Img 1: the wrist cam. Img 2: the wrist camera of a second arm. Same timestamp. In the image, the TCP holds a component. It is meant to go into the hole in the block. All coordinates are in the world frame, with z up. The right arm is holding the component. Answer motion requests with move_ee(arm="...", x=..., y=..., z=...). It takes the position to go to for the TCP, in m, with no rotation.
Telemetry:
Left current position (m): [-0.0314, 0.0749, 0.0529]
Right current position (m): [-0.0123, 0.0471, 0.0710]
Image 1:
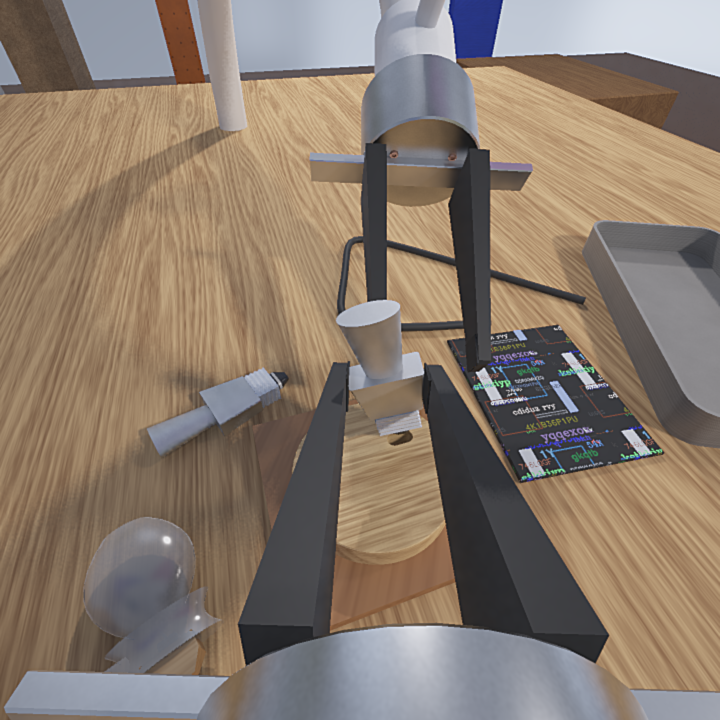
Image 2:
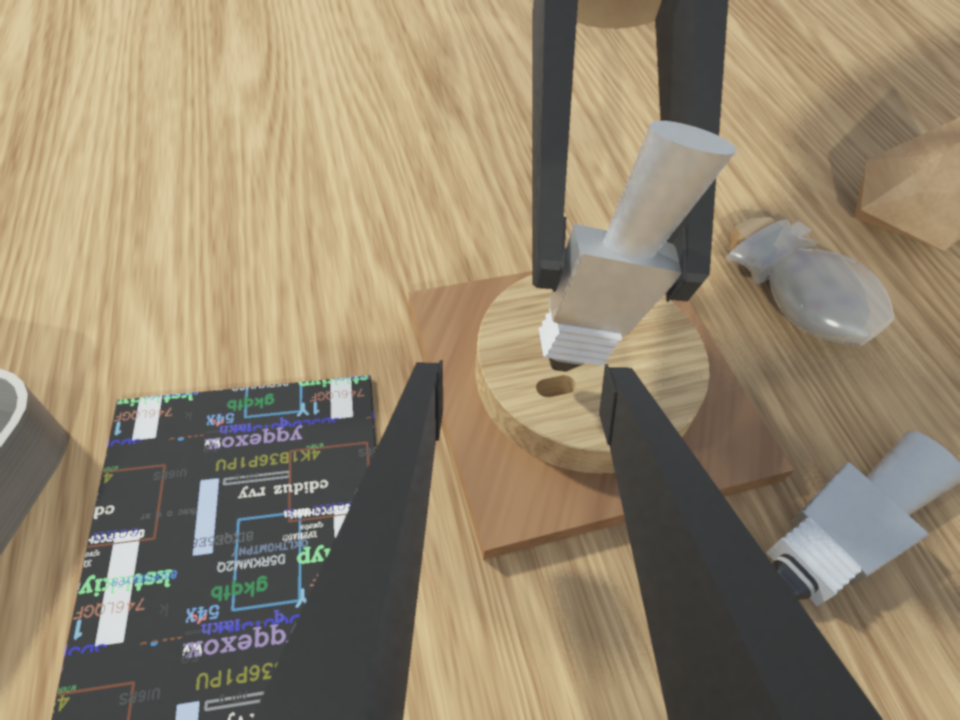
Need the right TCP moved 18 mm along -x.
move_ee(arm="right", x=-0.0303, y=0.0471, z=0.0710)
